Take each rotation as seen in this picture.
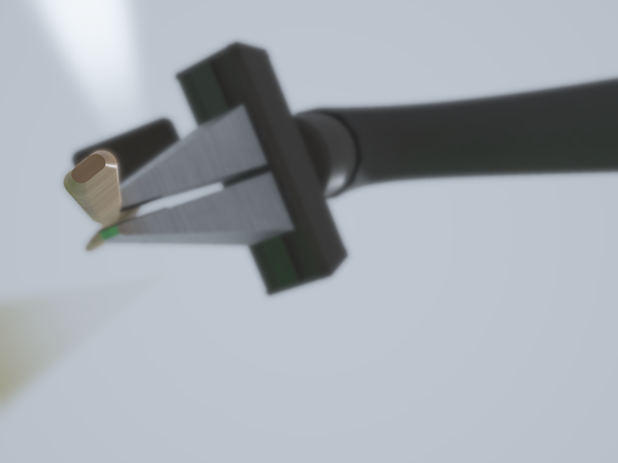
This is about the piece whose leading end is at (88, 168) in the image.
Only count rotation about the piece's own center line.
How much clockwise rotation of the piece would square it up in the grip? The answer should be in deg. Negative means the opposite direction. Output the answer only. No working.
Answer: 19
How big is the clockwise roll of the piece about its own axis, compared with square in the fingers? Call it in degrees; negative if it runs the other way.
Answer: -19
